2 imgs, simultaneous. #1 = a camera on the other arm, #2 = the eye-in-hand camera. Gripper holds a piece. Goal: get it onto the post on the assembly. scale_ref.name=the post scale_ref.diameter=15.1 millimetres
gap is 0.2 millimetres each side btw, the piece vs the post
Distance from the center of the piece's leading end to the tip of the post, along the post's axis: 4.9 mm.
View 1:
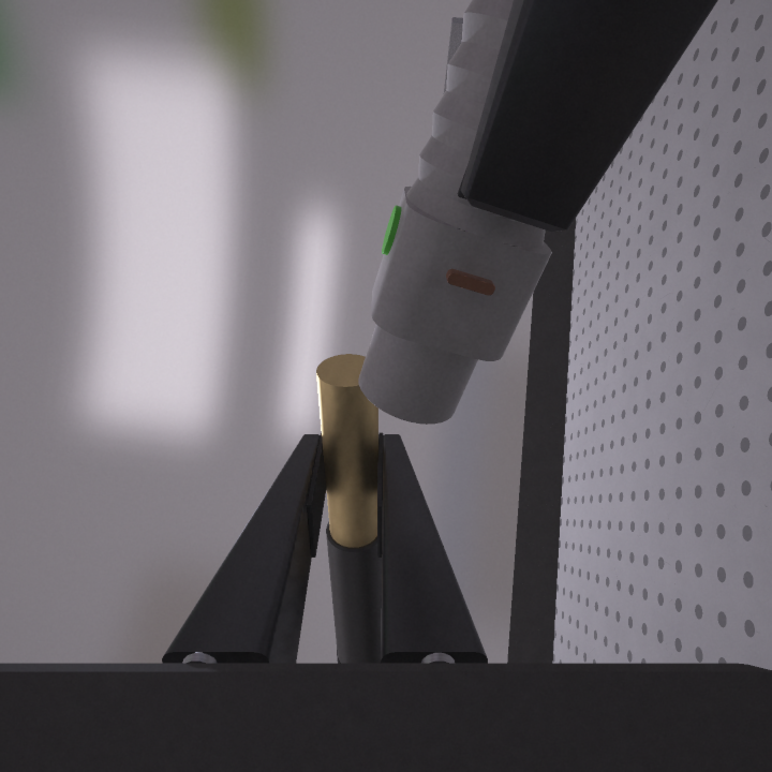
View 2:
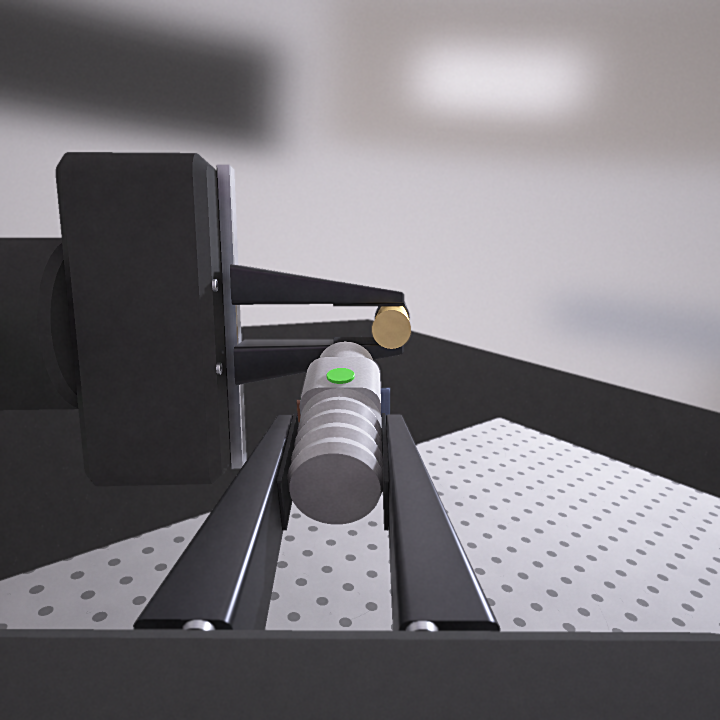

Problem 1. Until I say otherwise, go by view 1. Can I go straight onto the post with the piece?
Not yet. Tilt the piece's rear end 17.2° left and 2.4° to the near side, pivoting on its leading end. Move the piece 13.6 mm left and 17.6 mm to the far side. Then guide it straight on.
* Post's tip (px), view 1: x=347, y=369
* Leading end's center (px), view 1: x=406, y=393
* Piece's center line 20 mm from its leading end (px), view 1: x=439, y=310
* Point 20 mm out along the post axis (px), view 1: x=343, y=294
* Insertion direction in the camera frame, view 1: [0.00, 0.83, 0.56]
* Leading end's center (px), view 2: x=346, y=367
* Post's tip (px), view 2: x=391, y=329
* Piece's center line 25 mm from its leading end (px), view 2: x=343, y=400
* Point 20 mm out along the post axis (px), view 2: x=391, y=335
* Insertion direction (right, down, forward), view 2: [0.07, -0.16, 0.98]
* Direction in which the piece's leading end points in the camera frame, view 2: [0.02, -0.45, 0.89]
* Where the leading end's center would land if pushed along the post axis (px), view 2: x=347, y=364
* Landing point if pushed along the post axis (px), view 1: x=406, y=411
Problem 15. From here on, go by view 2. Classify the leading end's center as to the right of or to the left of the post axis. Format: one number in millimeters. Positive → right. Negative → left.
-17.2
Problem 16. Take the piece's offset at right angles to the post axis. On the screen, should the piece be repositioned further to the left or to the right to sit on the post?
It should be repositioned further to the right.
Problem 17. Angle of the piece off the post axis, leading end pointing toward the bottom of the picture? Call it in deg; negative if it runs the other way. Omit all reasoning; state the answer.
-17.1
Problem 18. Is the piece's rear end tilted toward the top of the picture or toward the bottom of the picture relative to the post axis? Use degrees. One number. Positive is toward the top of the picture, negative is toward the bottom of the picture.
-17.1
